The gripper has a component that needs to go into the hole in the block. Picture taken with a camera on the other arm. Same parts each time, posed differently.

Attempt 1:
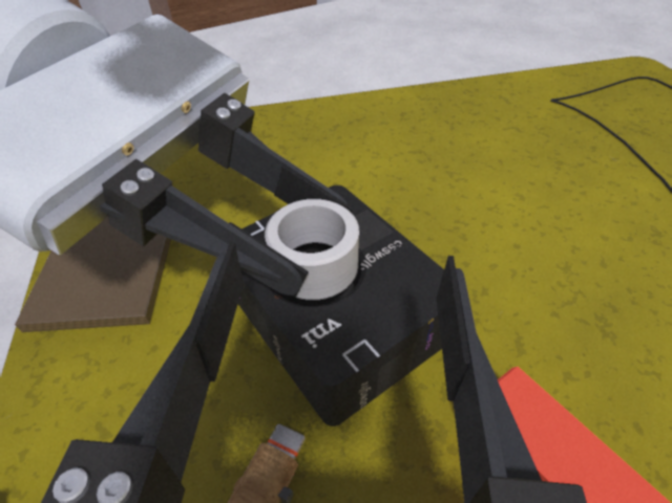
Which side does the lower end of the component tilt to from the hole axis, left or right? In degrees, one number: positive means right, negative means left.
0
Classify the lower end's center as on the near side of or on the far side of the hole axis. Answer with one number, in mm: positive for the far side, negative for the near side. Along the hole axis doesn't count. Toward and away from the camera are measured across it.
0
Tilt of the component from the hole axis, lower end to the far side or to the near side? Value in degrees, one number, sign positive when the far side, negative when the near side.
0
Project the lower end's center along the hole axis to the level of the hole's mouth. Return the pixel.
[314, 265]
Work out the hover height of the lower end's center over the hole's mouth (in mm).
0

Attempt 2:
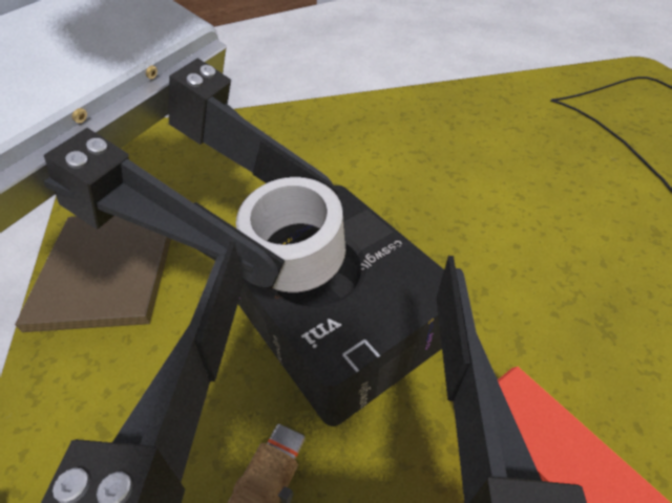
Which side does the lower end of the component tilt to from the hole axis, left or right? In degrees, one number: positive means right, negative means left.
4
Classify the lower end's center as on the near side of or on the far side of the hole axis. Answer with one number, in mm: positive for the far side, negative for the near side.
-8
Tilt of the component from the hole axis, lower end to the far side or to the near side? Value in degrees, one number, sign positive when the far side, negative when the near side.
7
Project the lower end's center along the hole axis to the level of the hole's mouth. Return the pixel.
[300, 280]
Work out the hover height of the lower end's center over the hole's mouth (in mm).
19

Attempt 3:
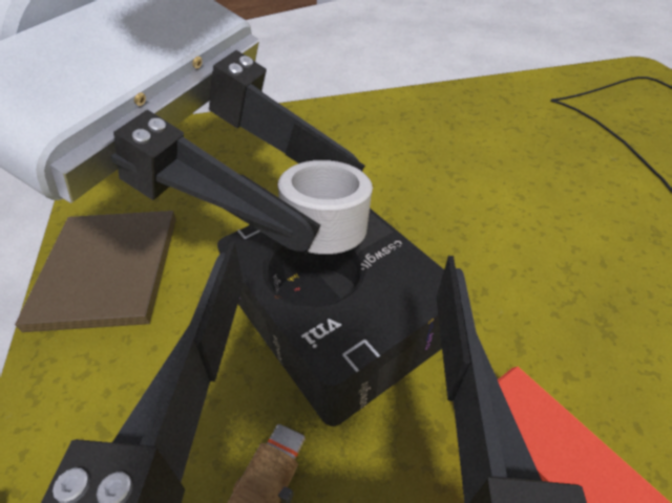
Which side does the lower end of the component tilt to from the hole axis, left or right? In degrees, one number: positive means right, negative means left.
-5
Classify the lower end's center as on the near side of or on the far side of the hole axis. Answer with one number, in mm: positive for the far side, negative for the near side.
11
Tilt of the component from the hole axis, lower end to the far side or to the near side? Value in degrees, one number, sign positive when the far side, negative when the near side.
-8
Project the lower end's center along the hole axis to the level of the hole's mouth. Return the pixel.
[324, 246]
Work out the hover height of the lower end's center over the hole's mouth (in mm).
13

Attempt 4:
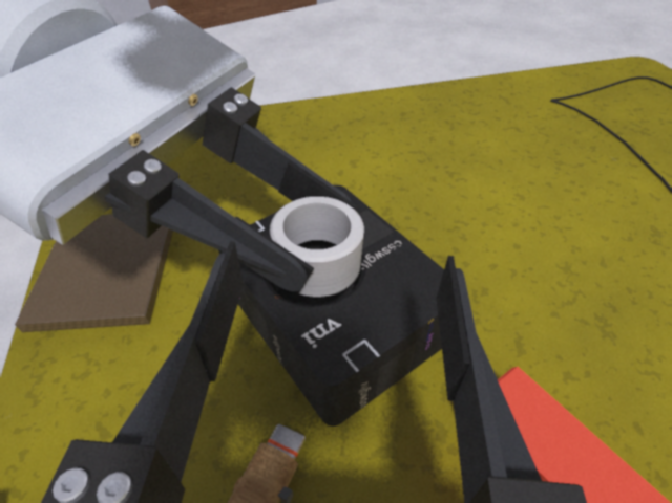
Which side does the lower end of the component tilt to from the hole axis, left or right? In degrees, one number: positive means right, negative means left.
-2
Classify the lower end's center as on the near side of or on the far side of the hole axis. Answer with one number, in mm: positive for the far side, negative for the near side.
1
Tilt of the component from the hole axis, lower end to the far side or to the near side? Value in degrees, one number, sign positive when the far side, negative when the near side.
0
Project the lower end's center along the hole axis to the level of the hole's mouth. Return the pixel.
[317, 263]
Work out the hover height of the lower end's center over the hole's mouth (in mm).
1

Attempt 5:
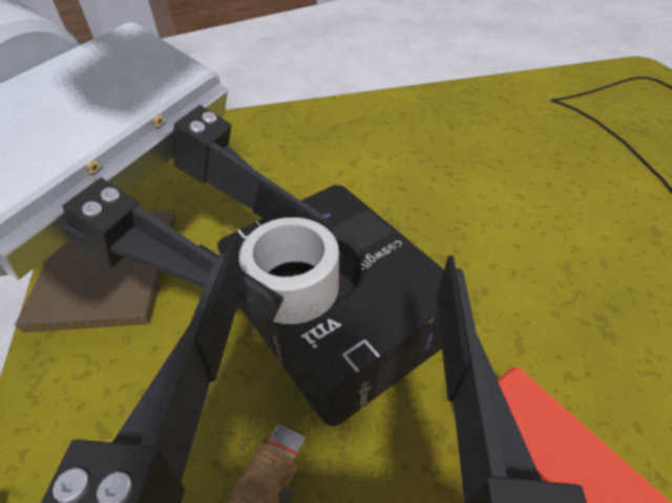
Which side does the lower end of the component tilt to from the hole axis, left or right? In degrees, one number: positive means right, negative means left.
0
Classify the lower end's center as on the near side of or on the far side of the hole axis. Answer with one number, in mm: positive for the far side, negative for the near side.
-11
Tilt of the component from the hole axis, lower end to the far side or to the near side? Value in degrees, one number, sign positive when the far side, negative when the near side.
0
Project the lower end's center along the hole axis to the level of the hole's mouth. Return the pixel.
[293, 288]
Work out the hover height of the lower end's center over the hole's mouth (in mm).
2

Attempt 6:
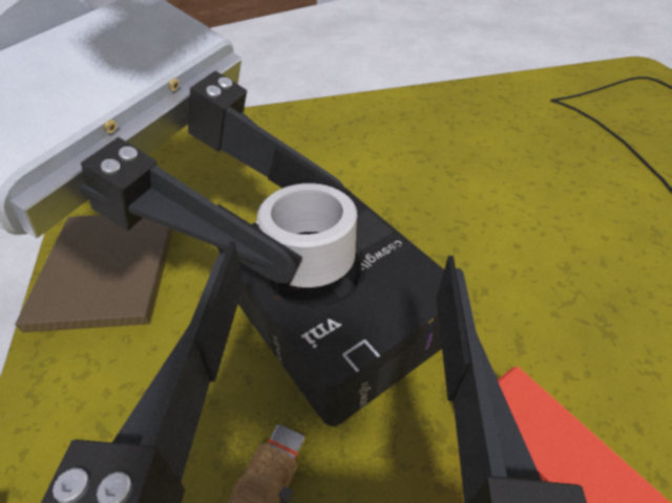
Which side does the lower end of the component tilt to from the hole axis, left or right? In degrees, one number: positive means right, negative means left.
-1
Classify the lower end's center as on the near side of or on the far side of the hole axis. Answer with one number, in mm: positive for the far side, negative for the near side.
-3
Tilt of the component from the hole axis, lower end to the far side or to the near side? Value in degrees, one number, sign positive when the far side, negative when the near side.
-4
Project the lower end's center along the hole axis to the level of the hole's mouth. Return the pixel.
[310, 271]
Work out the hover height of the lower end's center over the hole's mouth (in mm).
12

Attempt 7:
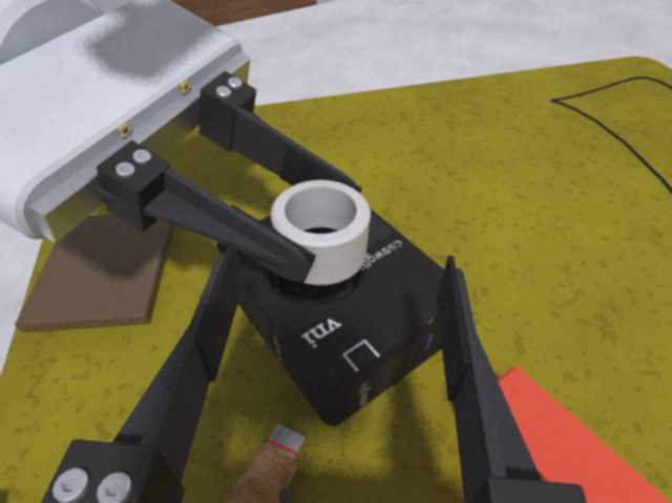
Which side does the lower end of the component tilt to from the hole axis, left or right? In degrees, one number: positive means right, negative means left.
-2
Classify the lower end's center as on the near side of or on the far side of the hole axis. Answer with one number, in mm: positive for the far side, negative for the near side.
-2
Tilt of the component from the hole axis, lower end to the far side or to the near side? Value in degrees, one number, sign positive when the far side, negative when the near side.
-1
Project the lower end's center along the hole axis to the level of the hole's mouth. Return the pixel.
[321, 268]
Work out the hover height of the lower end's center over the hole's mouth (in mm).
12

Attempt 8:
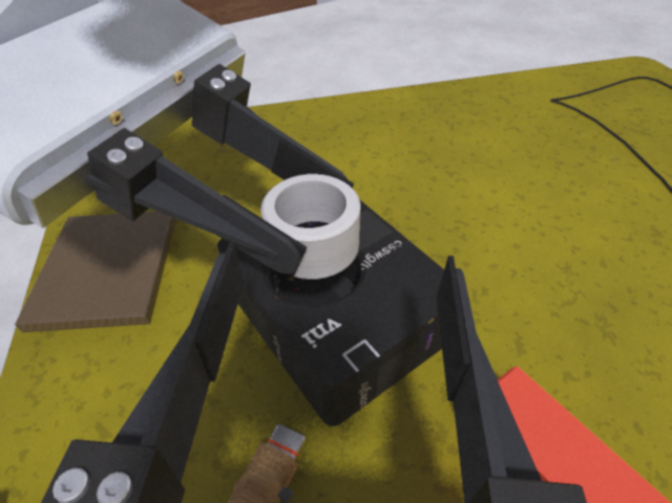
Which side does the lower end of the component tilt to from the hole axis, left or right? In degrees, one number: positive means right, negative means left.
0
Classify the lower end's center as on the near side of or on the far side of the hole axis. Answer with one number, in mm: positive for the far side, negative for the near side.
0
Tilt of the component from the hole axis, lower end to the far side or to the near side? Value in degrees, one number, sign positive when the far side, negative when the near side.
0
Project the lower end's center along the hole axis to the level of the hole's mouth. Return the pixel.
[314, 264]
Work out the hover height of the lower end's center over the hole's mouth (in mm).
13
